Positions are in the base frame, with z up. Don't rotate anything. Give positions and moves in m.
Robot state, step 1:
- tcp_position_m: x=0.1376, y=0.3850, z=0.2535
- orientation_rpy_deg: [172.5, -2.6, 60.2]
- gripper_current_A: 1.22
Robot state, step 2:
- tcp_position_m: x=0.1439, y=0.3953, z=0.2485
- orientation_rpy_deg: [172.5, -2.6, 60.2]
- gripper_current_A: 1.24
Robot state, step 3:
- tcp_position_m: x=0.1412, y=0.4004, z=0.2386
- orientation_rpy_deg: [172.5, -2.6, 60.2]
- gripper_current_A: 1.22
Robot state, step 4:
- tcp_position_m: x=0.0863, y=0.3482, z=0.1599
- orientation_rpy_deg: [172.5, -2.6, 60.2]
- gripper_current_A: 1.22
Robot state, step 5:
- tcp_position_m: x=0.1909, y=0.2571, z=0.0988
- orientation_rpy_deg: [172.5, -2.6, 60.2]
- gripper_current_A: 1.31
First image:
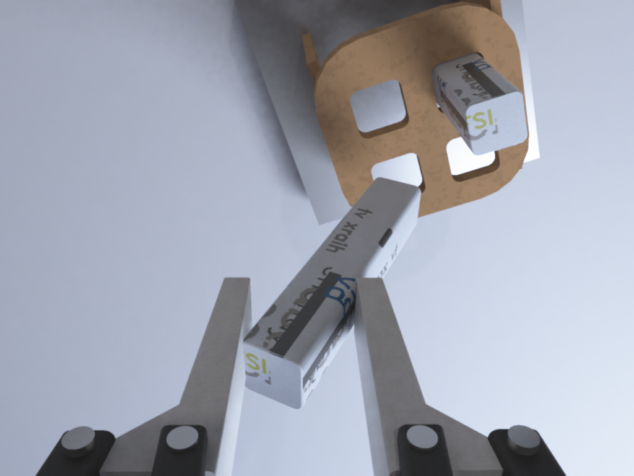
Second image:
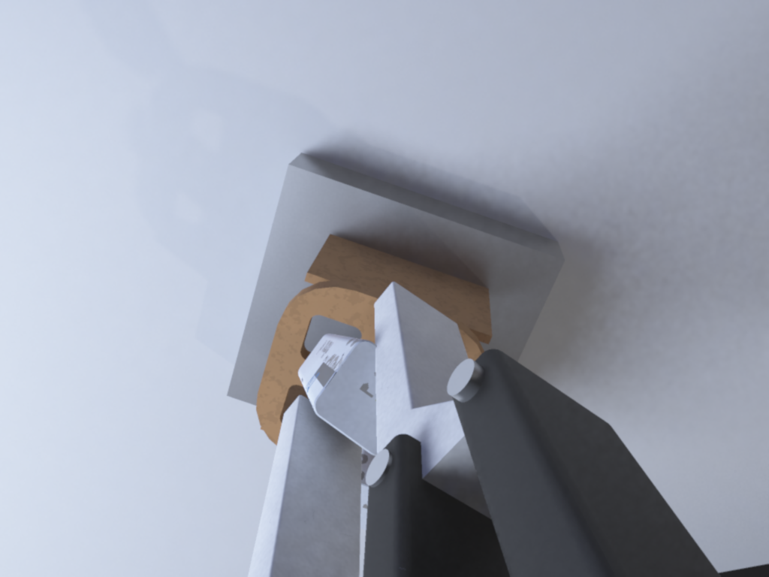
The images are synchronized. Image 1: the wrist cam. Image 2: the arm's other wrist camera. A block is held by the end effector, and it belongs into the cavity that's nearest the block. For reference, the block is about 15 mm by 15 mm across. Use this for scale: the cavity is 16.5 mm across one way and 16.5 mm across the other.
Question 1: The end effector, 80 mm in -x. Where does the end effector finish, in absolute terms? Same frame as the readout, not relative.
x=0.1109, y=0.2571, z=0.0988
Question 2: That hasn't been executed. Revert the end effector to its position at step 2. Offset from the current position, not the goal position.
x=-0.0470, y=0.1382, z=0.1497
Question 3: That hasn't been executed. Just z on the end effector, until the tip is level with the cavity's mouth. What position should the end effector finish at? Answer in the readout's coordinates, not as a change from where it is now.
x=0.1909, y=0.2571, z=0.0797
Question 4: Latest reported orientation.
[172.5, -2.6, 60.2]
